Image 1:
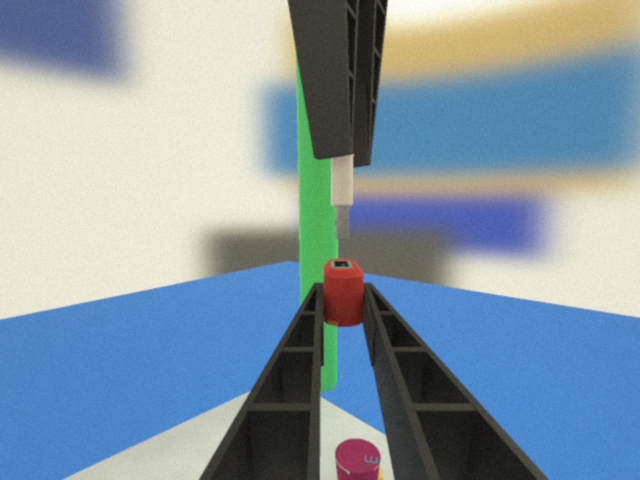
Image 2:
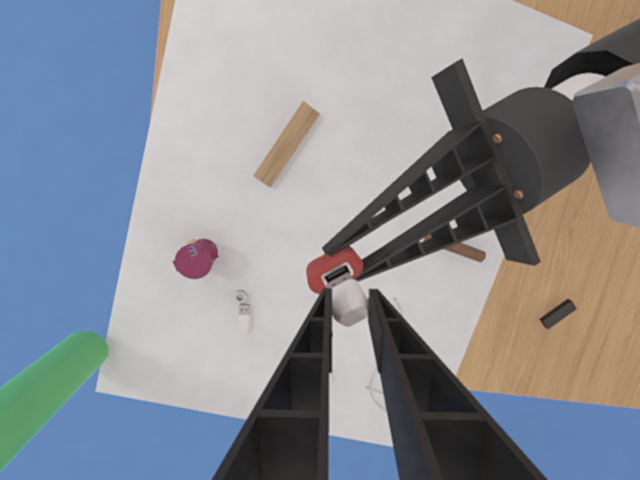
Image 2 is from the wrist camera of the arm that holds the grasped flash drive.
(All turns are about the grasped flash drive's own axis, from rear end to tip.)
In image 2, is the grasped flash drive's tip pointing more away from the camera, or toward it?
Away

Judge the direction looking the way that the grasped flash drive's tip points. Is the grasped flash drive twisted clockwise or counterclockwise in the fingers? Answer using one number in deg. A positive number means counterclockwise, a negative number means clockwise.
+28
